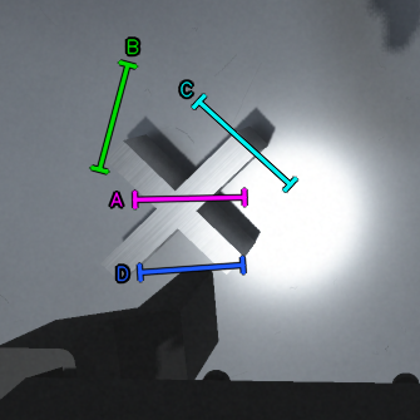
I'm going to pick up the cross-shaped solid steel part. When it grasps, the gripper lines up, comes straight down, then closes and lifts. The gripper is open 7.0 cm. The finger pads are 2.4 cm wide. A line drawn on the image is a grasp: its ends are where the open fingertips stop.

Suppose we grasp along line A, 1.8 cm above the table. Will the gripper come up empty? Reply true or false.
false
